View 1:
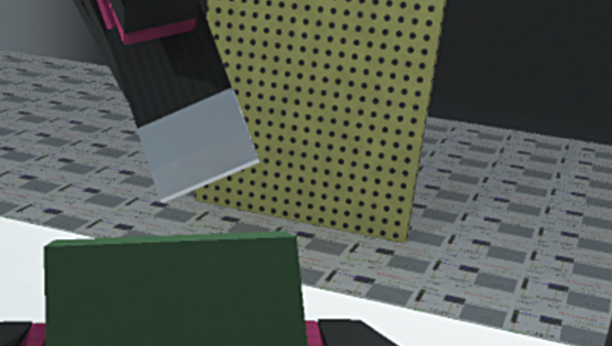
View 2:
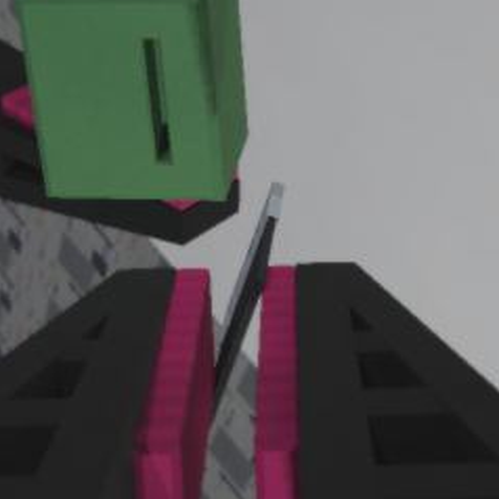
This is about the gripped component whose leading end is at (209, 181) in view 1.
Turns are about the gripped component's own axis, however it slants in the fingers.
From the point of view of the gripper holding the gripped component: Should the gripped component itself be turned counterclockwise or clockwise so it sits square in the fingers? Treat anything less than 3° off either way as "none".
Counterclockwise
